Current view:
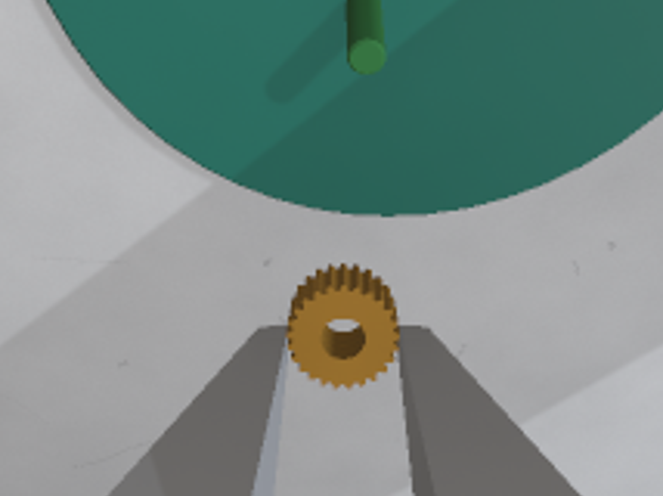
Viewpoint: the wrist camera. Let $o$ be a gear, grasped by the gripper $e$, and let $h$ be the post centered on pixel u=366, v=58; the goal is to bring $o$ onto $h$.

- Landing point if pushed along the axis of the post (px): (342, 297)
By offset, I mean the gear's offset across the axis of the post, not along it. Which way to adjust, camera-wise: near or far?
Near.
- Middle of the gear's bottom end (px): (343, 312)
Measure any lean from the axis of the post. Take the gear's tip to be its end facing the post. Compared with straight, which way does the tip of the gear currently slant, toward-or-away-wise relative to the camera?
Away from the camera
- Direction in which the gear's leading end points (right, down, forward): [0.02, -0.38, 0.93]
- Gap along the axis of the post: 4.3 mm
